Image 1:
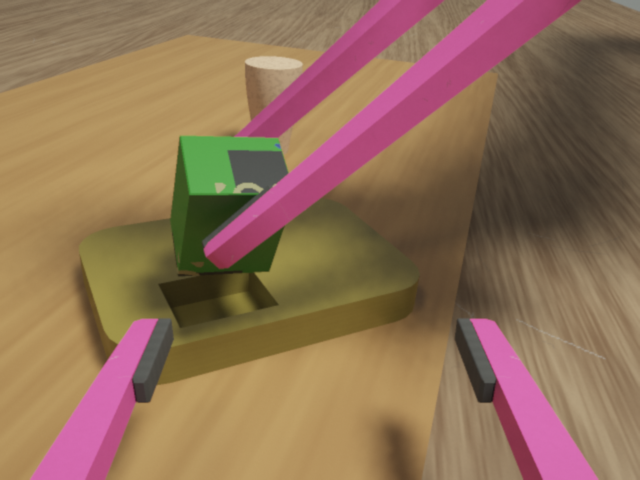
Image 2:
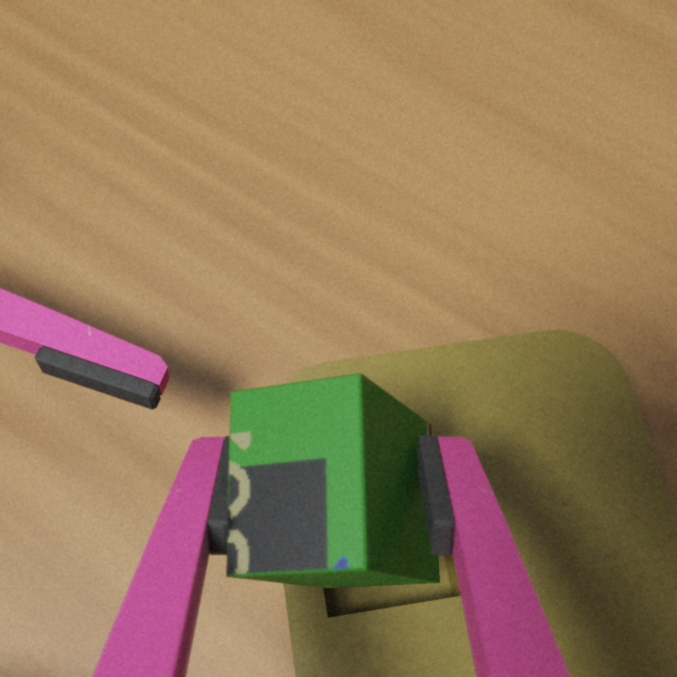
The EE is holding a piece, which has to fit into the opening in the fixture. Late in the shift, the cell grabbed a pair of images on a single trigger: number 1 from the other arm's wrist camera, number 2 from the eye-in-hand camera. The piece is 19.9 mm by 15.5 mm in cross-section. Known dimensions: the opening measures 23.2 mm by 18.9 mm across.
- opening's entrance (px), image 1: [217, 294]
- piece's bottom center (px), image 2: [378, 506]
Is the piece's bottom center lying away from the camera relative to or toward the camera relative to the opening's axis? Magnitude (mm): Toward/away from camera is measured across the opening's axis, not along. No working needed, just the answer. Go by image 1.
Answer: toward, 1 mm
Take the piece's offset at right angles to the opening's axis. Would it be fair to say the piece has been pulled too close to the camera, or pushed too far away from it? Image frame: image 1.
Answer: pulled
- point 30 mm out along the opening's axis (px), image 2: [394, 467]
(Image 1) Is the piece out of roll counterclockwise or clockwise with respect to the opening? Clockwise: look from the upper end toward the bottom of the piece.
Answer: clockwise
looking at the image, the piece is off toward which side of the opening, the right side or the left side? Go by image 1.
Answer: the right side
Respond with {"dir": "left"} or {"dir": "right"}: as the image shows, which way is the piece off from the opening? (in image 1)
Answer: {"dir": "right"}
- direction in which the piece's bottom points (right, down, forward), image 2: [0.40, 0.30, 0.87]
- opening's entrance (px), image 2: [379, 524]
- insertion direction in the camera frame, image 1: [-0.06, 0.87, 0.49]
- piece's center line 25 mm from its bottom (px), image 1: [236, 165]
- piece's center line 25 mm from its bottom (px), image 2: [294, 474]
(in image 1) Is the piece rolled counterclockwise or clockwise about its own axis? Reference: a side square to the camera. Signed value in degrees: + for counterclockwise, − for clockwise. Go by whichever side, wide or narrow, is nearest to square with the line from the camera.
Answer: 18
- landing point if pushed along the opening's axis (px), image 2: [373, 527]
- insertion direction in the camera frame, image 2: [0.00, 0.41, 0.91]
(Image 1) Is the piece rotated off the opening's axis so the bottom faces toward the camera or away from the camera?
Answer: away
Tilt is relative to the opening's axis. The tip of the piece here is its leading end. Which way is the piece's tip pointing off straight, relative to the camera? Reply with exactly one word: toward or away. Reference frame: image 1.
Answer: away
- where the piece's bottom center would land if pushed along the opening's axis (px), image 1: [220, 296]
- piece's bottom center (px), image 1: [219, 246]
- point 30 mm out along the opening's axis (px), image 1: [214, 175]
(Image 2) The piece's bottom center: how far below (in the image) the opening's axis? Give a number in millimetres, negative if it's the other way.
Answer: 0
